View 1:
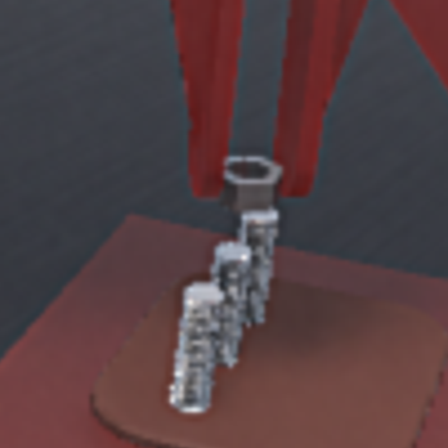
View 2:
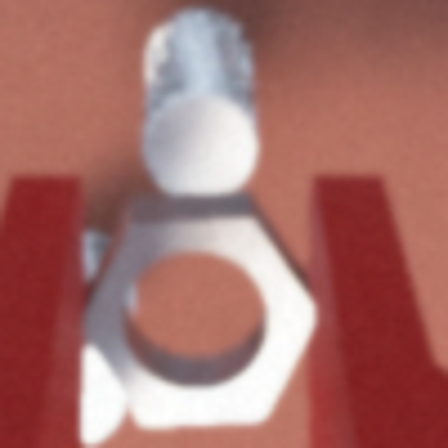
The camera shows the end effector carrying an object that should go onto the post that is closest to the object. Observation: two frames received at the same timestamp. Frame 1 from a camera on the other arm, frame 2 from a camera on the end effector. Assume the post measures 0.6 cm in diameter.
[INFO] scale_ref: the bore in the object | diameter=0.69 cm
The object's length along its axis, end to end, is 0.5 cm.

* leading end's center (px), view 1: [245, 199]
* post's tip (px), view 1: [233, 251]
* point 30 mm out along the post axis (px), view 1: [254, 77]
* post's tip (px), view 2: [199, 147]
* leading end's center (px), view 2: [197, 287]
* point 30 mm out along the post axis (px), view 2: [200, 335]
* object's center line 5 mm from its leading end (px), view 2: [197, 321]
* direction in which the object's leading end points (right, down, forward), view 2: [0.00, -0.18, 0.98]
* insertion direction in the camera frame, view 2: [0.00, -0.18, 0.98]
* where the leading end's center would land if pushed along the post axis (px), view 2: [197, 221]
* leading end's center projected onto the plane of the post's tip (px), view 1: [237, 262]
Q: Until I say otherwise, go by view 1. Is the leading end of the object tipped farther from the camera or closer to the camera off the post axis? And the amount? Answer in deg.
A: 0.0°
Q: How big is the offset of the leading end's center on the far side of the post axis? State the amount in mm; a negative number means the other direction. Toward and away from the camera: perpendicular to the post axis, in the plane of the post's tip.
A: -3.9
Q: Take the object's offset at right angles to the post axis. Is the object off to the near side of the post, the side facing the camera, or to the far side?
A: near
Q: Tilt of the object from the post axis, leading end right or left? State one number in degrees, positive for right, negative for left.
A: 0.0
